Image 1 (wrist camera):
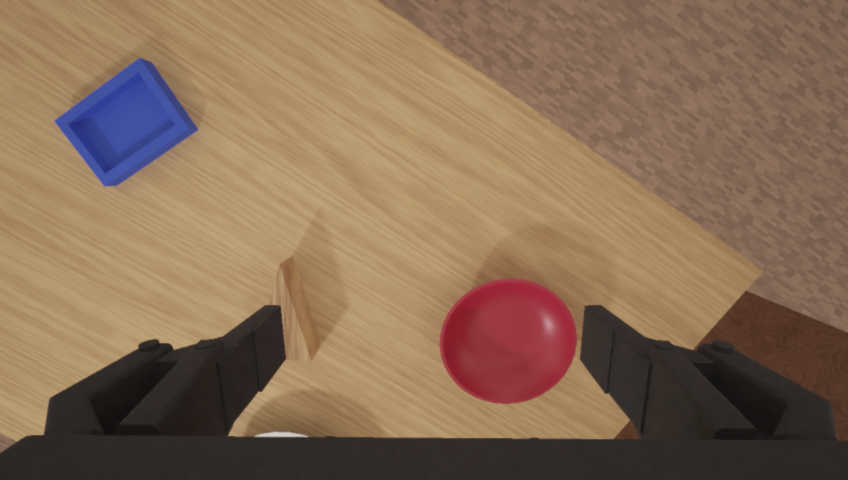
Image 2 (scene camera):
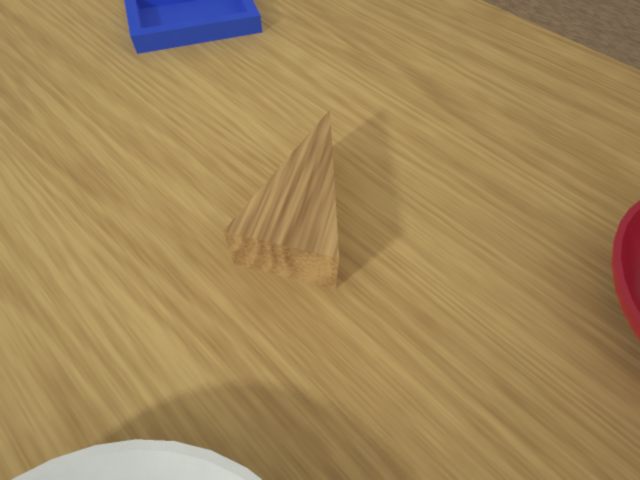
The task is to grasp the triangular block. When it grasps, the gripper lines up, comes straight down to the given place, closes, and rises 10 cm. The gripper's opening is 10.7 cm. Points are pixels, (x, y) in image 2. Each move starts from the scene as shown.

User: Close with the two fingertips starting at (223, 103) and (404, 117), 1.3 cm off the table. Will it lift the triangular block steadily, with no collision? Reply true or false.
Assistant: false

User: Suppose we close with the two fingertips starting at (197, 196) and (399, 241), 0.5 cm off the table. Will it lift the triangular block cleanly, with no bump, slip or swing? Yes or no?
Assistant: Yes

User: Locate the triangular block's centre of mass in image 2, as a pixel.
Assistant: (300, 211)

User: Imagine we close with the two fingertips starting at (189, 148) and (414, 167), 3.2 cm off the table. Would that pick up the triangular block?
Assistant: No.

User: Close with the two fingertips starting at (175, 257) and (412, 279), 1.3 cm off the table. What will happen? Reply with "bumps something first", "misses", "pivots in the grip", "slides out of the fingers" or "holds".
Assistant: holds

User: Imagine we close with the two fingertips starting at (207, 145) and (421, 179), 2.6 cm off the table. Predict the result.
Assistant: It's held firmly, and lifts cleanly.
